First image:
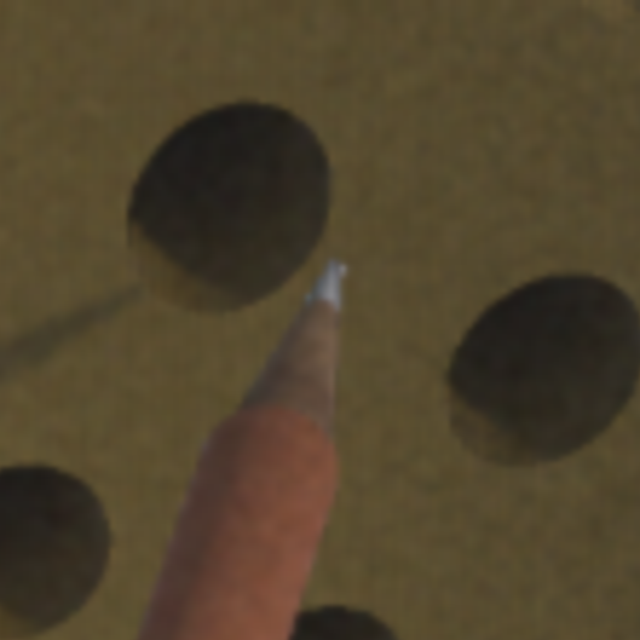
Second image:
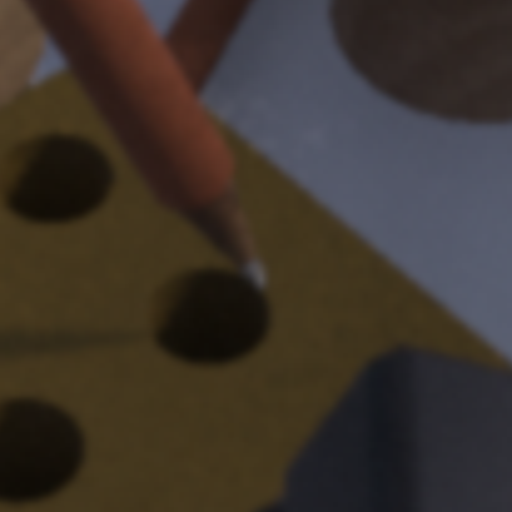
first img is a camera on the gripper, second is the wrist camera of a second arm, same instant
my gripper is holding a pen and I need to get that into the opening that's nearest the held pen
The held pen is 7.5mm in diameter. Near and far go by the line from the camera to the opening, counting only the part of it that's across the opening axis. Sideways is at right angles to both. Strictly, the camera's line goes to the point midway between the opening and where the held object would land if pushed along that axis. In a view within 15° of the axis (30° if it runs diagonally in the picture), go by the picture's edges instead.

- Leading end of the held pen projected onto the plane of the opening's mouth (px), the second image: (260, 330)

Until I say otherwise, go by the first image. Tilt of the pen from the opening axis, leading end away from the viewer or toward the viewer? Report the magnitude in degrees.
1 degree toward
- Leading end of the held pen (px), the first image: (335, 267)
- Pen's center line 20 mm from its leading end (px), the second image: (175, 148)

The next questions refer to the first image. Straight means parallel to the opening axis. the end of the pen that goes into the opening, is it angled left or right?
right

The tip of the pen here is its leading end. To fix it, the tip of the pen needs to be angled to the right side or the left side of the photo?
It needs to be angled to the left side.
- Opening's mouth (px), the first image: (228, 210)
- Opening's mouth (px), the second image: (209, 315)
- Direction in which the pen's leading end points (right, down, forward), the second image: [0.35, 0.49, 0.80]
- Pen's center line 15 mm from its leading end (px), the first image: (273, 452)
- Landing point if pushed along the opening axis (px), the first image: (317, 204)
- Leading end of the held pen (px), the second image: (260, 283)
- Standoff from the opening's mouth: 6.9 mm
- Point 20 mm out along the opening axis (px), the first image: (276, 402)
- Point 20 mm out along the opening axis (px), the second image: (206, 172)
